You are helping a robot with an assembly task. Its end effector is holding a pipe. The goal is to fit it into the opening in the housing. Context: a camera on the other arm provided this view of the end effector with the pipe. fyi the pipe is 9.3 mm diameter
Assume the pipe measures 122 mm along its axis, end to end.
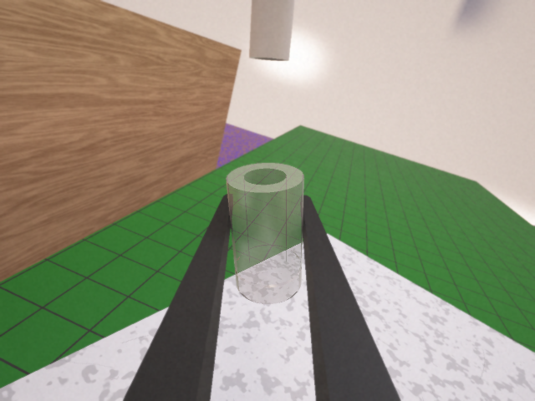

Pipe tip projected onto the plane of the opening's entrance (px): (272, 174)
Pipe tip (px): (269, 59)
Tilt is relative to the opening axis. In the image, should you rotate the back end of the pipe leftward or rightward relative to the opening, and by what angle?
Leftward, 5.9°
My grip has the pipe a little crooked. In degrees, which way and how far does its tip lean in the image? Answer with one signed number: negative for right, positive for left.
5.9°
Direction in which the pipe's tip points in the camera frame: [-0.07, 0.94, 0.34]
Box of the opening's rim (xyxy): [243, 168, 286, 184]
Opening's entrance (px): (265, 176)
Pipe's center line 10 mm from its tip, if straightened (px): (267, 8)
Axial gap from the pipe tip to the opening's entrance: 28.4 mm
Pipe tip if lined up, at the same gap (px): (260, 59)
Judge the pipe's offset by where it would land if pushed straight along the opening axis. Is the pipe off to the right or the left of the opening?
It's off to the right.
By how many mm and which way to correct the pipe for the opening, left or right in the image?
1.9 mm left
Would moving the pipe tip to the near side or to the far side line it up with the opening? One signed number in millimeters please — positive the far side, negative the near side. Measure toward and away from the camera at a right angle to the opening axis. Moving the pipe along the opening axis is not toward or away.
-0.7
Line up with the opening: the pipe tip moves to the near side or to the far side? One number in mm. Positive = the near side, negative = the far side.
0.7
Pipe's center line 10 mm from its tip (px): (272, 9)
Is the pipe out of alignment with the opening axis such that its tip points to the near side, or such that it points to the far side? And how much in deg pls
6.7° to the near side
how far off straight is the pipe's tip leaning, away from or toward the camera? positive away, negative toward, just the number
-6.7°
